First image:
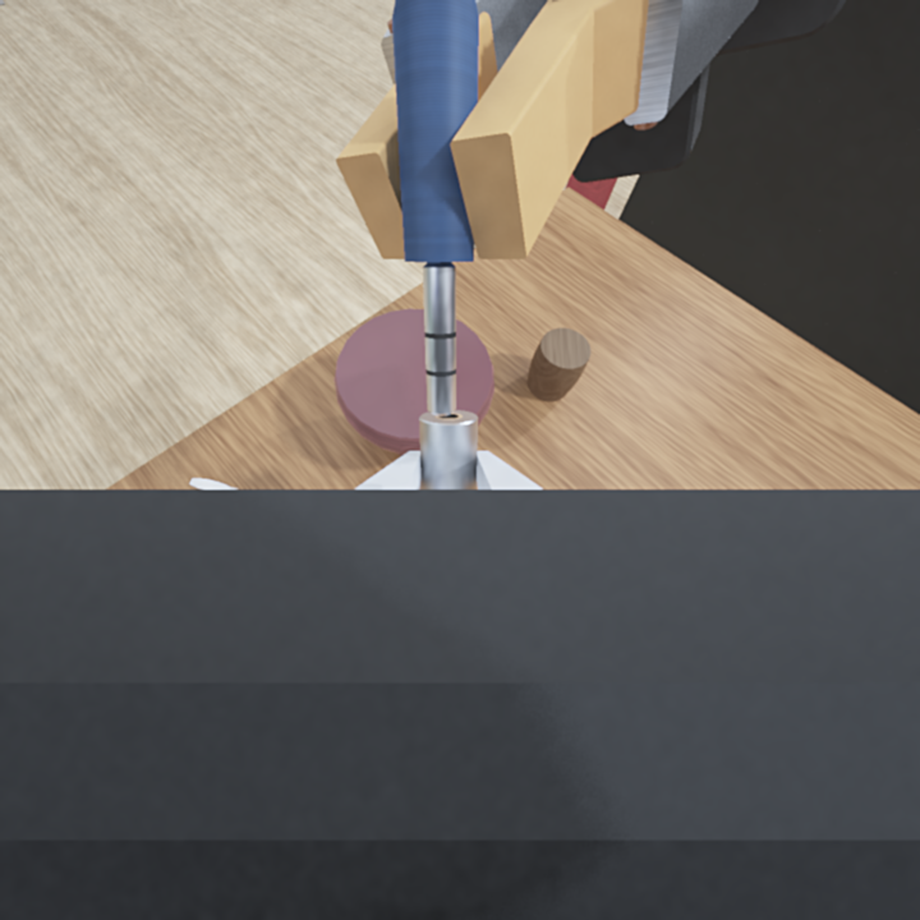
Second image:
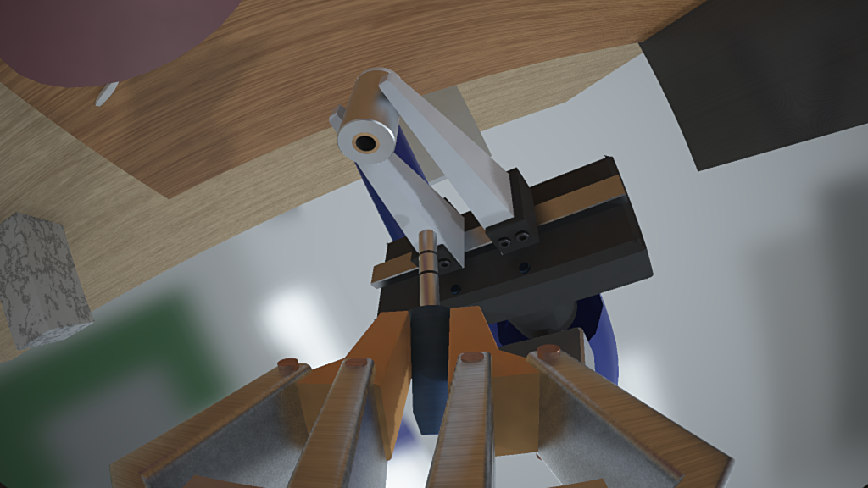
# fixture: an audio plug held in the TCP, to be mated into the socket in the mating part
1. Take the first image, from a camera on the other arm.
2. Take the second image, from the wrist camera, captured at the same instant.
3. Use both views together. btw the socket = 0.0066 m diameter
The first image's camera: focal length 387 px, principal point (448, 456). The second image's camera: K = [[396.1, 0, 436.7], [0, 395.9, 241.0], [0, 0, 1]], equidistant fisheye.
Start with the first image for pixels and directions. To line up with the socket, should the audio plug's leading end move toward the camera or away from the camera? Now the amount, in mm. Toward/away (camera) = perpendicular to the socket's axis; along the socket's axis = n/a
Away, 37.3 mm
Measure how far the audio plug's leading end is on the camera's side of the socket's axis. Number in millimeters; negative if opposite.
37.3
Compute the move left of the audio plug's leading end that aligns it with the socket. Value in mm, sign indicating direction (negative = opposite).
-1.9
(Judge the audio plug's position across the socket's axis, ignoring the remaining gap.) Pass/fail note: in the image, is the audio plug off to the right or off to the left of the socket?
Off to the left
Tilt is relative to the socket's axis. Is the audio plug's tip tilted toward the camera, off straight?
No.
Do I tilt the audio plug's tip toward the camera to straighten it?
Yes.
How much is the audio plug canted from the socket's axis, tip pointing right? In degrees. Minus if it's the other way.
0.4
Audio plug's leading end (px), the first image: (441, 412)
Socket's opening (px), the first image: (448, 416)
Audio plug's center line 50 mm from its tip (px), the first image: (437, 124)
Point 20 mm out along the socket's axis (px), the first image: (448, 352)
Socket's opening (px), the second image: (365, 143)
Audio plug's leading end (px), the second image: (427, 232)
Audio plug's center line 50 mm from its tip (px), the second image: (432, 373)
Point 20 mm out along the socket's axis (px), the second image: (355, 188)
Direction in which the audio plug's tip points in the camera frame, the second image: [-0.05, -0.86, 0.50]
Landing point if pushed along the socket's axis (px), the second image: (428, 210)
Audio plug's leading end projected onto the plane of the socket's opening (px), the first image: (441, 456)
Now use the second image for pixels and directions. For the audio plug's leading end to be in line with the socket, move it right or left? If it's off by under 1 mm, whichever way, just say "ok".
Left
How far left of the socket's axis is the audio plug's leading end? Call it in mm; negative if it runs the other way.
-24.0
